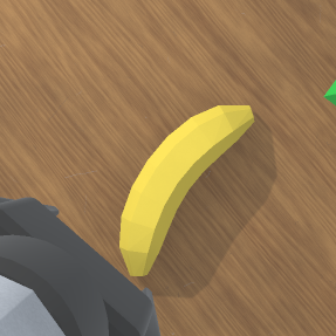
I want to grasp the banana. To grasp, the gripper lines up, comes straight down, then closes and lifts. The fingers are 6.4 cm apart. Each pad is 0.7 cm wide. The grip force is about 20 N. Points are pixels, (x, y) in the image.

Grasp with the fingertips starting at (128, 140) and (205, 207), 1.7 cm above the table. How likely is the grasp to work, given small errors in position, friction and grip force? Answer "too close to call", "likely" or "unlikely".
too close to call
